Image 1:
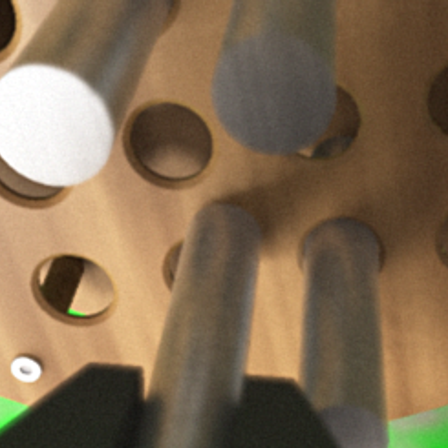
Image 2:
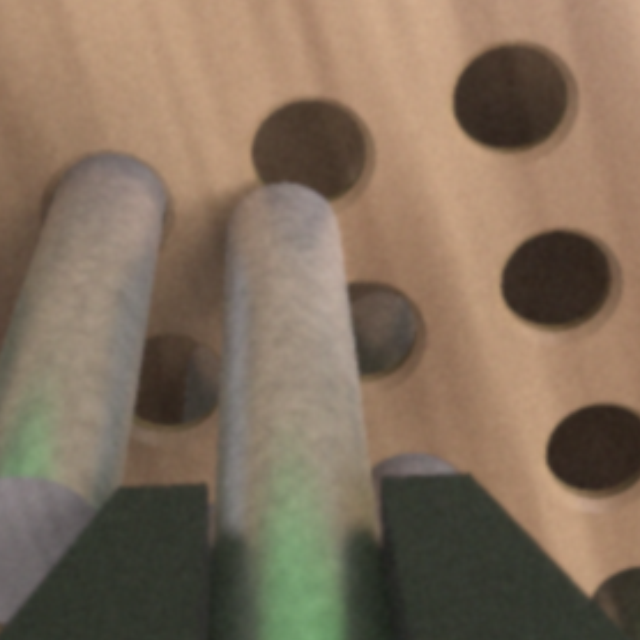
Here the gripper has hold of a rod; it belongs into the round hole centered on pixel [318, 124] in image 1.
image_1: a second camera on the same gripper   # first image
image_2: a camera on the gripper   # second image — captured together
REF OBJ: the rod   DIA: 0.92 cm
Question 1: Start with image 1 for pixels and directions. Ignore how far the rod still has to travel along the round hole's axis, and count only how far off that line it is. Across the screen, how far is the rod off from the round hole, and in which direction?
9.3 mm to the left
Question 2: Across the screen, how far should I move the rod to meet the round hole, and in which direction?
9.3 mm to the right
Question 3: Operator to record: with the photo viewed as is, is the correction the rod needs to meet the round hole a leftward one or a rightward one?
Rightward
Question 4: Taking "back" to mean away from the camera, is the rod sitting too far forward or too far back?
too far back
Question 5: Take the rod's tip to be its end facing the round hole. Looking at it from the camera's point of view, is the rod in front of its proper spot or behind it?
behind
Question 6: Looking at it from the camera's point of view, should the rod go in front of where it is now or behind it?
front
